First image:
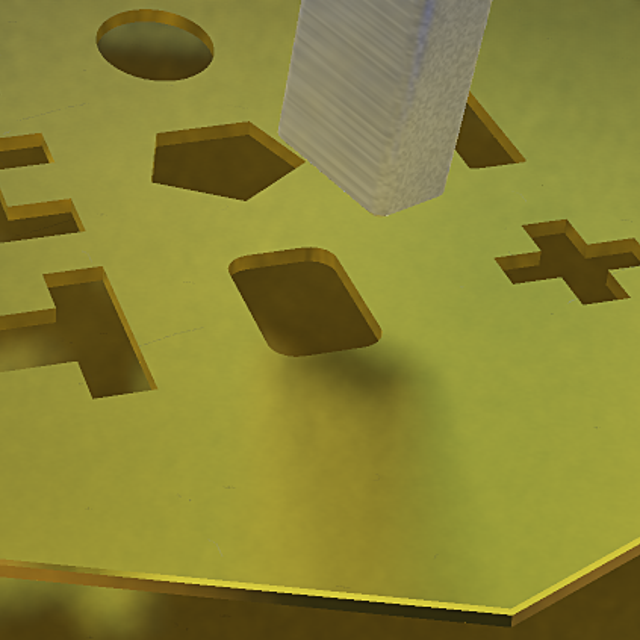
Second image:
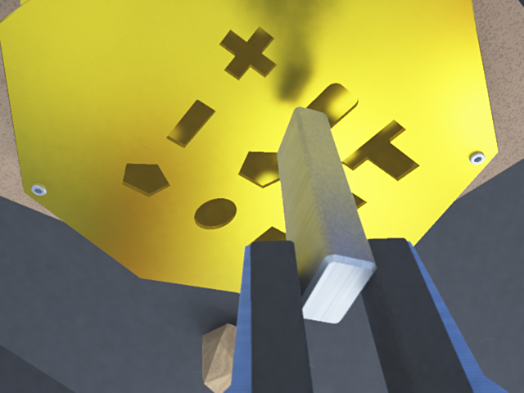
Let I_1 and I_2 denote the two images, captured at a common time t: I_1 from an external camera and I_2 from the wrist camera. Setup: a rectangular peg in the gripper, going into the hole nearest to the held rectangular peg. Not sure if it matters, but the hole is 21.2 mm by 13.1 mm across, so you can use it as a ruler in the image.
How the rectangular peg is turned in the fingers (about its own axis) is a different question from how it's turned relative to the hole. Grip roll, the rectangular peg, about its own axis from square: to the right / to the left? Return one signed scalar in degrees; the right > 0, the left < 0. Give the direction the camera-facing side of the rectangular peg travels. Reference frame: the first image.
-18
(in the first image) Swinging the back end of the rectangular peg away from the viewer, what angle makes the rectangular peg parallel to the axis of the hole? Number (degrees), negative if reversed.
+5
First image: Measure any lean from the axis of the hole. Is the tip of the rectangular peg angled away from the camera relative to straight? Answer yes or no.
yes
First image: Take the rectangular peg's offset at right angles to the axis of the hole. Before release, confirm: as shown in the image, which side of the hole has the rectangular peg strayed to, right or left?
Right
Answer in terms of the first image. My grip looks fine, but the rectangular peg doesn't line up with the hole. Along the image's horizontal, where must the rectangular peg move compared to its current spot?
To the left of it.
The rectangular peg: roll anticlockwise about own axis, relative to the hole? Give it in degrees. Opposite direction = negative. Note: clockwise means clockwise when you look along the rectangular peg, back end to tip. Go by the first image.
+21
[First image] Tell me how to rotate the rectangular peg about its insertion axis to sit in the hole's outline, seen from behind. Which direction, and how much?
Clockwise, 21 degrees
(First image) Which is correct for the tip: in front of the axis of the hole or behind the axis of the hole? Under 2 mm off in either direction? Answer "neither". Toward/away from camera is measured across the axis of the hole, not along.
Behind
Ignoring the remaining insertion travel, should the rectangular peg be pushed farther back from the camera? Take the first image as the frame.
No.
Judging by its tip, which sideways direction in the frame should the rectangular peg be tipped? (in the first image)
Right
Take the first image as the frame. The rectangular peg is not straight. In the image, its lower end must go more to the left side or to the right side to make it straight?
right
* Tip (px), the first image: (358, 167)
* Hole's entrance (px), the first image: (303, 299)
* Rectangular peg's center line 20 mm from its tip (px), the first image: (391, 12)
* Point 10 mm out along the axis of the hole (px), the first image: (307, 224)
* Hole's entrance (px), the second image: (325, 112)
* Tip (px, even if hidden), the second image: (300, 134)
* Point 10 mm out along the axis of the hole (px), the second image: (329, 130)
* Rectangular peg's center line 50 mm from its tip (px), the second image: (324, 246)
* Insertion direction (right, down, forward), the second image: [-0.01, -0.71, 0.70]
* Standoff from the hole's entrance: 13.0 mm
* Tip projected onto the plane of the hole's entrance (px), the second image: (298, 111)
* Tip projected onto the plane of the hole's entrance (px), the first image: (351, 265)
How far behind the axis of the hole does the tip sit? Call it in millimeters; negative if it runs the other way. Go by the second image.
-2.5
